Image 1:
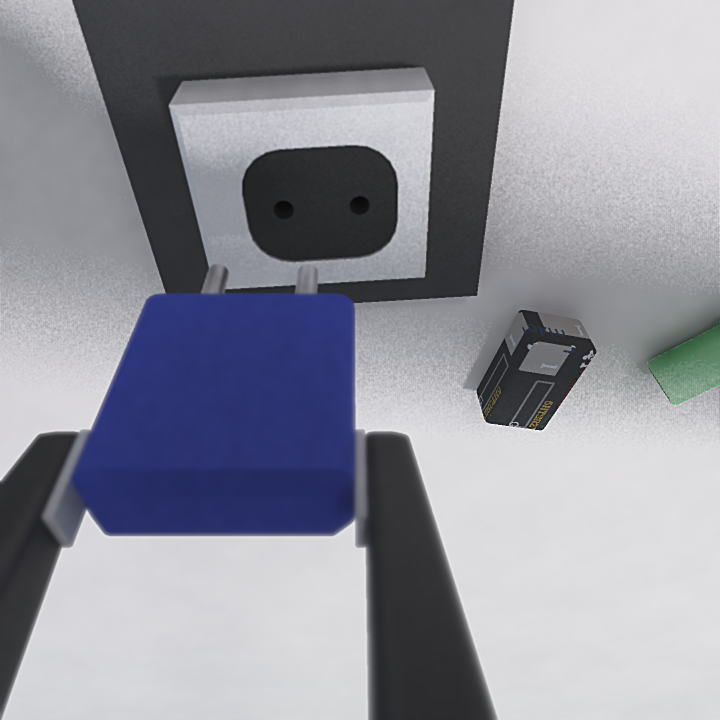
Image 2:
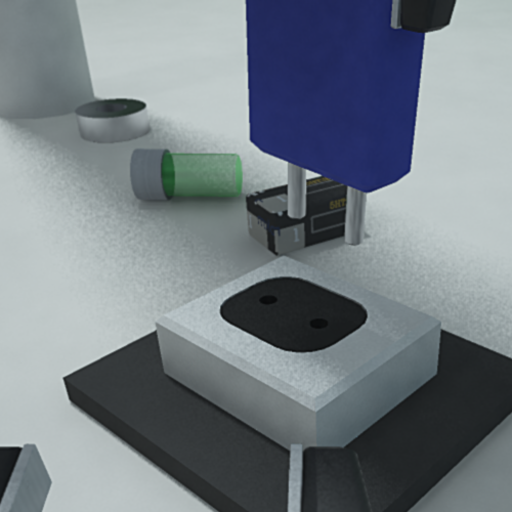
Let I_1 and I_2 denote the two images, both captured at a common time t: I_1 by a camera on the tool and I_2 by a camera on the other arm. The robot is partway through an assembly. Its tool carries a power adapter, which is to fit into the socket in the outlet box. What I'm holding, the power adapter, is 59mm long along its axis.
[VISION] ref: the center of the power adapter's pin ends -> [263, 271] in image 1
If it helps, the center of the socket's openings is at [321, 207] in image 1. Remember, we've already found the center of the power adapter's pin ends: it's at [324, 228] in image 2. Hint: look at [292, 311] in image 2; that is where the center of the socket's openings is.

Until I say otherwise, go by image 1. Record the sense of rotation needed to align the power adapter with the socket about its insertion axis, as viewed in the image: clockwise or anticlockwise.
anticlockwise
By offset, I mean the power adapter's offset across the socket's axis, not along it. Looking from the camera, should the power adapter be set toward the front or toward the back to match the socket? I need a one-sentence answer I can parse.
It should be set toward the front.
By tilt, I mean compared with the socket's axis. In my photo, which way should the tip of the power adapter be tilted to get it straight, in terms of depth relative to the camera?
Away from the camera
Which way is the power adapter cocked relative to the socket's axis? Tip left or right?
right
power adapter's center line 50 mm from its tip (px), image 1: [225, 463]
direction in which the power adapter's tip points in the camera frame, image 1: [0.00, -0.69, 0.72]
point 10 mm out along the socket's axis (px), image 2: [291, 278]
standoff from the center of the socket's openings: 28.0 mm
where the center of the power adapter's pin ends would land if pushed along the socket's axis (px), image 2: [326, 328]
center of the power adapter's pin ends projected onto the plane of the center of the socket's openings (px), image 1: [271, 209]
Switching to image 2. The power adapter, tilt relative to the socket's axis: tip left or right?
left
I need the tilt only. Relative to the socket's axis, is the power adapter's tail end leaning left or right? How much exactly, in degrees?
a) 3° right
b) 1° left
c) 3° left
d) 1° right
a
